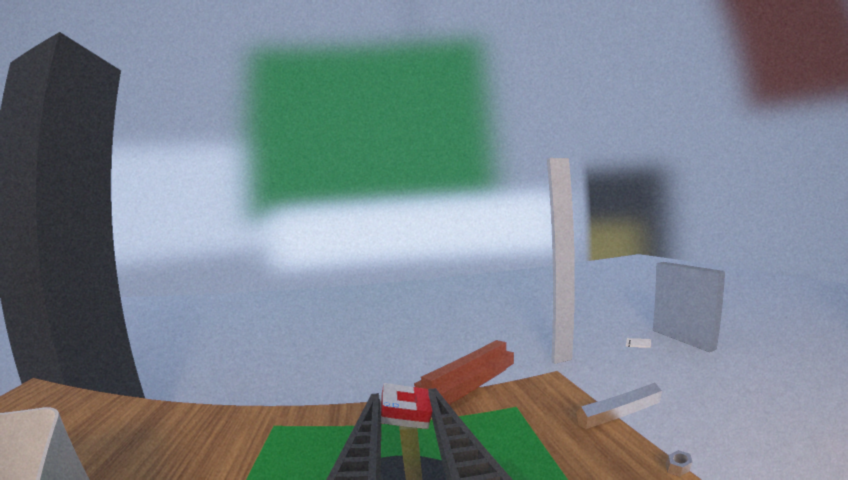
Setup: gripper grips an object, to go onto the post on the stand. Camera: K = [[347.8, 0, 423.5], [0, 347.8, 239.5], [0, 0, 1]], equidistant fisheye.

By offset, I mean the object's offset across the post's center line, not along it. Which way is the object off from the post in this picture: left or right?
left
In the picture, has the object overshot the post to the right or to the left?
It has overshot to the left.
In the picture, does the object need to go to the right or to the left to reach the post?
It needs to go to the right.
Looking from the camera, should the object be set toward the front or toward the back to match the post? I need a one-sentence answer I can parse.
It should be set toward the back.
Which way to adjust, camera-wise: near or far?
Far.
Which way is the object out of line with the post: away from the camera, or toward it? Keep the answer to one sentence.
It is out of line toward the camera.
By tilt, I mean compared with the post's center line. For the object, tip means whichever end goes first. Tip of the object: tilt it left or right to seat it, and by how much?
Right by 15°
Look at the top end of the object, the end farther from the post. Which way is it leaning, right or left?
Right
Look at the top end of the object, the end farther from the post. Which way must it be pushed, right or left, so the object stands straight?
Left
